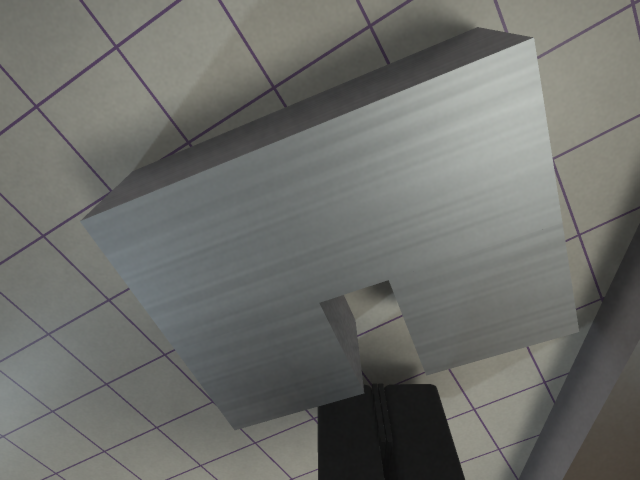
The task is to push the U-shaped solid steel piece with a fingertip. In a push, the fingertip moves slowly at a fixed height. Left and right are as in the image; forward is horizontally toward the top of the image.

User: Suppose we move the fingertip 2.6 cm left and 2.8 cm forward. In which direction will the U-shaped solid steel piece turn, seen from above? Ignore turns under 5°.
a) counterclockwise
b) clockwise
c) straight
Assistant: b
